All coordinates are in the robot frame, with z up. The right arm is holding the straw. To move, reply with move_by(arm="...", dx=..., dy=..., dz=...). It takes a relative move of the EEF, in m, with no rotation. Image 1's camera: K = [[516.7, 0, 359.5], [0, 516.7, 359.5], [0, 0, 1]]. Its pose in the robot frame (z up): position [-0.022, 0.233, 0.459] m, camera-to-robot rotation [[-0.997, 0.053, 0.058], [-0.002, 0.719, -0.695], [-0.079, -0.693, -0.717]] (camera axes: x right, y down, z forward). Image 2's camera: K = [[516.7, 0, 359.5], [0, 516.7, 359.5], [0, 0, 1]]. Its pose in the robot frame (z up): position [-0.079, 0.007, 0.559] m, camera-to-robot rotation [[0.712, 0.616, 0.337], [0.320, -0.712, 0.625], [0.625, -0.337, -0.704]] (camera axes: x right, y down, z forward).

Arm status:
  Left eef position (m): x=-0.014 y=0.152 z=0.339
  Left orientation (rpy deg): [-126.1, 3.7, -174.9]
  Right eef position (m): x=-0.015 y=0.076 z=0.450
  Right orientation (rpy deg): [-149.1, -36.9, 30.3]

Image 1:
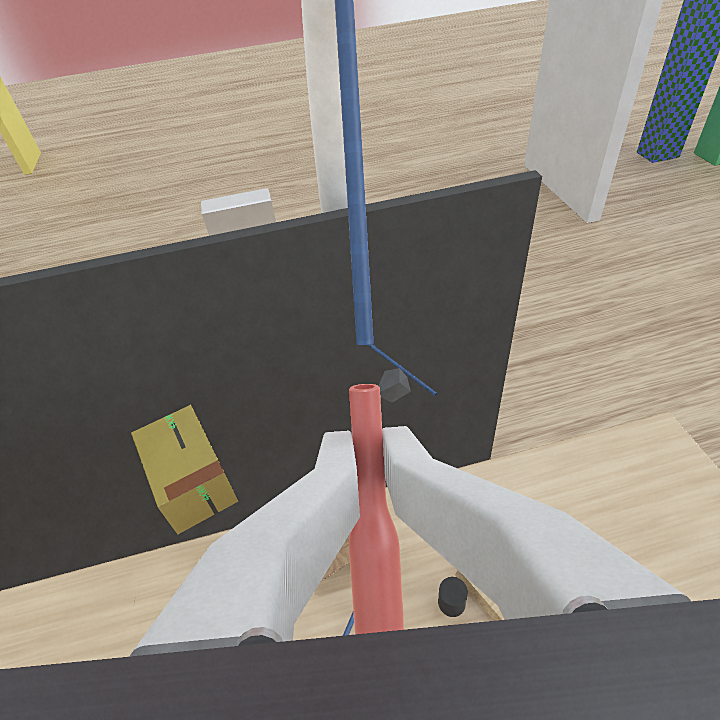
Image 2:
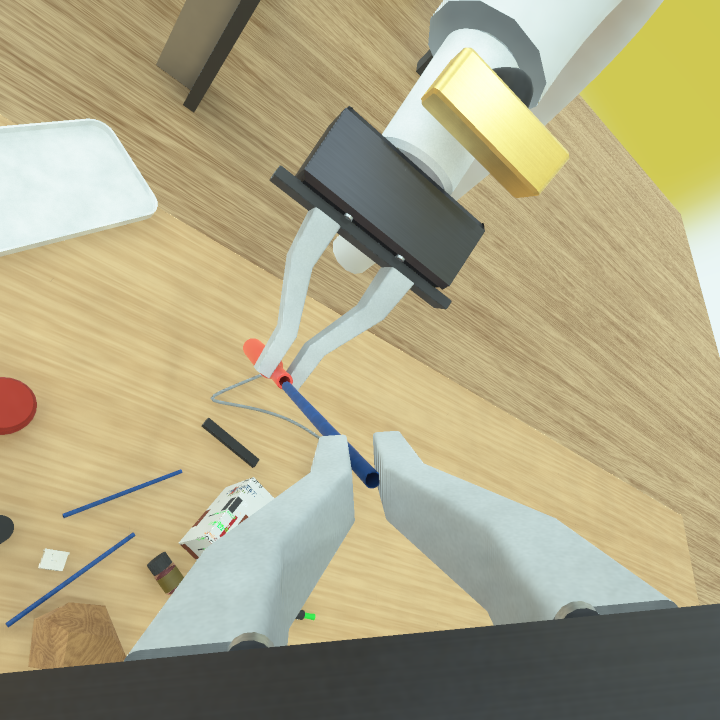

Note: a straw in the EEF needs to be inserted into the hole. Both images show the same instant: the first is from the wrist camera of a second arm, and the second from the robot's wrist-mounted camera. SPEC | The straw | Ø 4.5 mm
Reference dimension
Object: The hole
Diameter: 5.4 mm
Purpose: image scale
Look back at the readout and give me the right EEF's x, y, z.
x=-0.015 y=0.076 z=0.450

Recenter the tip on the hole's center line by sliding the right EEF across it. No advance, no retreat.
move_by(arm="right", dx=0.001, dy=0.001, dz=0.000)
